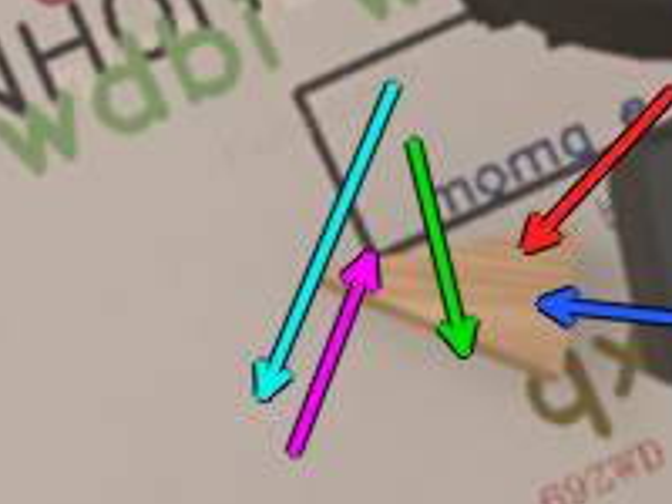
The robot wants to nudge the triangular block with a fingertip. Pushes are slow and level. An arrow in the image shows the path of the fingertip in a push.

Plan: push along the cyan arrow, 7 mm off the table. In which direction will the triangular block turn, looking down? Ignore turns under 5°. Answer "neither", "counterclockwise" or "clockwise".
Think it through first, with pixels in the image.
The push goes from [393, 86] to [263, 394].
In the image, it goes mostly down.
The center of mass is at [480, 295].
The push's line passes left of the center of mass.
Pushing down, left of the center of mass, turns it counterclockwise.
Answer: counterclockwise
